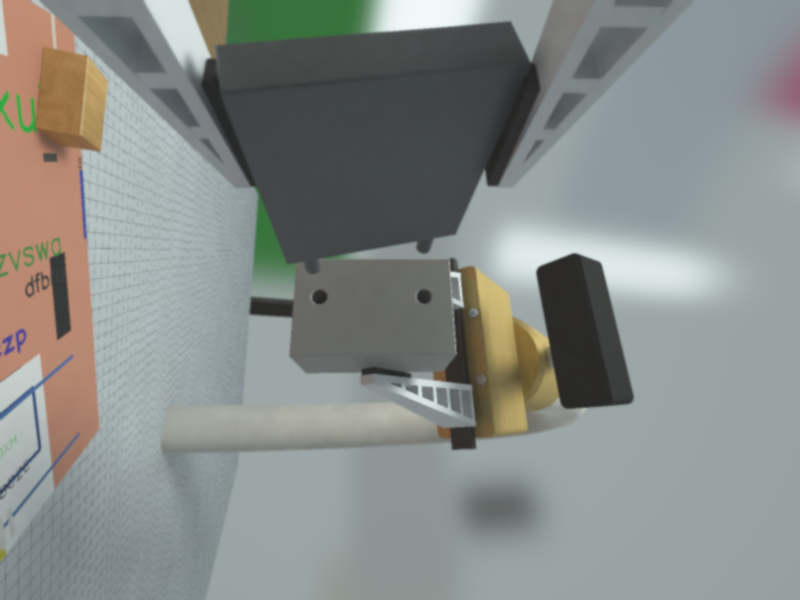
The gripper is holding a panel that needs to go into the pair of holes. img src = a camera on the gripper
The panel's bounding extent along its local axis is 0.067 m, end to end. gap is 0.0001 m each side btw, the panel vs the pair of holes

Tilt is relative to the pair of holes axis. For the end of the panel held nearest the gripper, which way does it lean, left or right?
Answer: right

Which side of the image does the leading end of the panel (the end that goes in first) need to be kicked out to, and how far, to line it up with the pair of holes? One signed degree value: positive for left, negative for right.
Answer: -3°

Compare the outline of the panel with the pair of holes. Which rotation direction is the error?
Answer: Counterclockwise

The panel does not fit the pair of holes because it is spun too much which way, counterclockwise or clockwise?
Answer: counterclockwise

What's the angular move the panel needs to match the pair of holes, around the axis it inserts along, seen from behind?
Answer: 13 degrees clockwise

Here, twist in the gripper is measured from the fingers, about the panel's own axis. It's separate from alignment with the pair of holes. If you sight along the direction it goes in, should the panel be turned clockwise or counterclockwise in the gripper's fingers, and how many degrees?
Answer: Clockwise, 12 degrees

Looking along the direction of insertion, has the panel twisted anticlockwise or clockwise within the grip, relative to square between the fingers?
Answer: anticlockwise

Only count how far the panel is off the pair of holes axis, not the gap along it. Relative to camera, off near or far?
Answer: Far

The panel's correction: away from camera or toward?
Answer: Toward the camera.

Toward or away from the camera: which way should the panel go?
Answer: Toward the camera
